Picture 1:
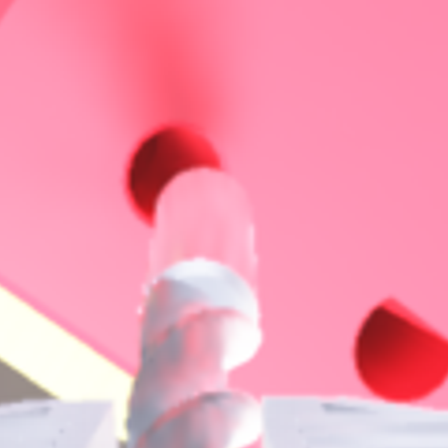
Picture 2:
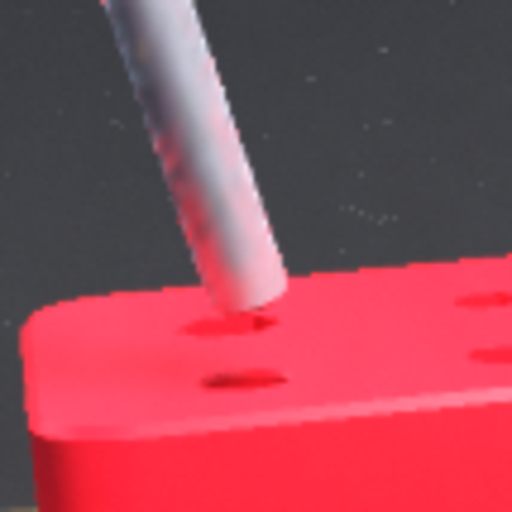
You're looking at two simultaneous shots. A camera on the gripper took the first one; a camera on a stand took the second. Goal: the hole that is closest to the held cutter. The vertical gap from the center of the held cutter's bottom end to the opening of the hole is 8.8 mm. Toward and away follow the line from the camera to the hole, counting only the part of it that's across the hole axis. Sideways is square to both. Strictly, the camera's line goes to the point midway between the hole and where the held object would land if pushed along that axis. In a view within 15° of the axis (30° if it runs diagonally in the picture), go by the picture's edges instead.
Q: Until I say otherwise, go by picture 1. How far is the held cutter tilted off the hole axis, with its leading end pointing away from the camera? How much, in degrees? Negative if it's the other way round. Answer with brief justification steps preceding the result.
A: Leading end at (204, 214)
50 mm back along its center line: (197, 346)
If it were straight, that would be at (410, 327)
The difference has a component of 166.8 px nearer to the camera
At about 13.35 px/mm, that's 166.8 / 13.35 = 12.5 mm
Its tail end leans asin(12.5 / 50) = 14° that way, so its leading end points further from the camera
Final answer: 14
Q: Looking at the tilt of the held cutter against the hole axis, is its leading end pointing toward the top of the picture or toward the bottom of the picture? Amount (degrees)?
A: Up, 9 degrees
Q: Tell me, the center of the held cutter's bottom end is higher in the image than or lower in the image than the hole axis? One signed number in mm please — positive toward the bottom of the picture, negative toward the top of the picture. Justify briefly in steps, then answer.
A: Leading end at (204, 214), hole at (176, 177)
Gap along the axis ≈ 8.8 mm
Pushed straight in, it lands at (177, 200)
Its miss has a component of 19.3 px toward the bottom of the picture
Scale that way ≈ 10.81 px/mm
Offset = 19.3 / 10.81 = 1.8 mm
Final answer: 1.8
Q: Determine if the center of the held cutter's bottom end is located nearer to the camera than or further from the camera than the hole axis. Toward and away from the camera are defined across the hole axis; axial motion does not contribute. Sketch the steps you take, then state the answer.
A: Picture 1: leading end at (204, 214), hole at (176, 177)
Picture 2: leading end at (251, 300), hole at (245, 379)
Let g be the gap along the axis, d the offset away from picture 1's camera, and s the offset downward in picture 1
s ≈ 1.8 mm
In picture 1 it looks 3.8 mm out along the axis: 0.31 g + 0.95 d - 0.01 s = 3.8
In picture 2 it looks 8.3 mm out along the axis: 0.98 g + 0.04 d - 0.21 s = 8.3
Solving: g = 8.8 mm, d = 1.1 mm
Final answer: Further
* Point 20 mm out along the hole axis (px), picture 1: (240, 210)
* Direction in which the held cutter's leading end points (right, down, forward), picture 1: [0.03, -0.31, 0.95]
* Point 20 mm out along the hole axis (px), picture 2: (227, 195)
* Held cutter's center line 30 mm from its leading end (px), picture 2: (163, 46)
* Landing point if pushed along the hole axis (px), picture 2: (259, 381)
